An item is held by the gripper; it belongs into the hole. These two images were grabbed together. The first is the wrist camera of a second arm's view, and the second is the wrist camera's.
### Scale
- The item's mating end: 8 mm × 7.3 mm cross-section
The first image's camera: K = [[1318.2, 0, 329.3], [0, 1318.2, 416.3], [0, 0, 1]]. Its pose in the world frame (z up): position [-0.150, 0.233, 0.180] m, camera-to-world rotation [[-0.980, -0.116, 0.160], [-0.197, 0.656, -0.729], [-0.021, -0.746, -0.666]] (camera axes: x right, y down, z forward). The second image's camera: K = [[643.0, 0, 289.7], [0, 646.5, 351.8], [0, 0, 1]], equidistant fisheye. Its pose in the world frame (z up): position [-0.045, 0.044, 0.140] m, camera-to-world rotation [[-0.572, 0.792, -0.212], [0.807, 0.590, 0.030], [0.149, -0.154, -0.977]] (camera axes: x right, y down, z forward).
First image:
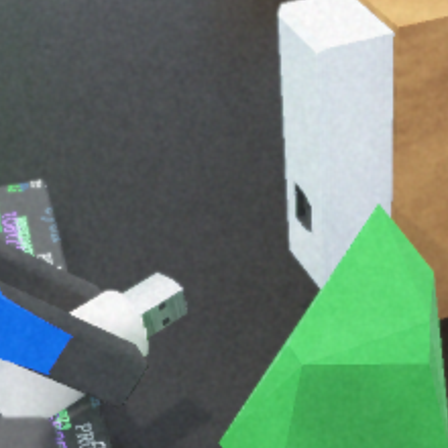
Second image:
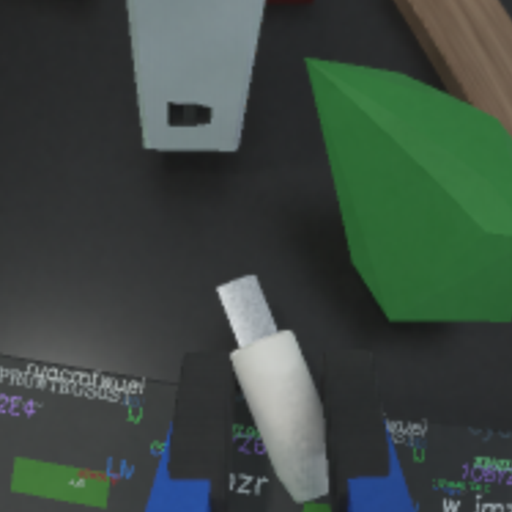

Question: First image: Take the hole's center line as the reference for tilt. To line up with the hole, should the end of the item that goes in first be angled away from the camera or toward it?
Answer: toward

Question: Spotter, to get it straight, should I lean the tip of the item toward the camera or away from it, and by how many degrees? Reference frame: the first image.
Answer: Toward the camera, 17°

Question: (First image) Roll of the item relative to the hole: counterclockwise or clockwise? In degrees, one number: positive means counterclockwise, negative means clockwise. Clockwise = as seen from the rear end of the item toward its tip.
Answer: 8

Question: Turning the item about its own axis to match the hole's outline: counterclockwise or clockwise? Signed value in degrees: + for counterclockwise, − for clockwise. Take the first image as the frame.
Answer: -8

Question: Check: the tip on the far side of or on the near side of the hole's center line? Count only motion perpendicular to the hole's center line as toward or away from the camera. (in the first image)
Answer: near side
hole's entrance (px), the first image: (303, 209)
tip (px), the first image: (174, 295)
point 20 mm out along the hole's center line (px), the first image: (213, 233)
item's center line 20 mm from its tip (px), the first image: (95, 343)
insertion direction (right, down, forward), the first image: [0.91, -0.29, 0.30]
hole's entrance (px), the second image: (189, 114)
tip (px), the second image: (236, 283)
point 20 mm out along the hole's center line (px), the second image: (185, 209)
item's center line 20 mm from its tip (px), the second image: (276, 383)
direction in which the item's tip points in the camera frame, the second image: [-0.38, -0.92, 0.07]
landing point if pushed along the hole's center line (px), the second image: (238, 128)
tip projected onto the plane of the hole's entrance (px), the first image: (323, 252)

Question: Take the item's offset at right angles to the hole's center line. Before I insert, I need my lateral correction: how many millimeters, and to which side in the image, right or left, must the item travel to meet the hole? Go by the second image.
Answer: 10 mm, left

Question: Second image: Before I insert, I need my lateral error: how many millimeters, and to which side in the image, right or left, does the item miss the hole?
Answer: 10 mm, right

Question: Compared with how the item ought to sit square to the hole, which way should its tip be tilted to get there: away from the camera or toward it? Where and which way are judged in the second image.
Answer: Away from the camera
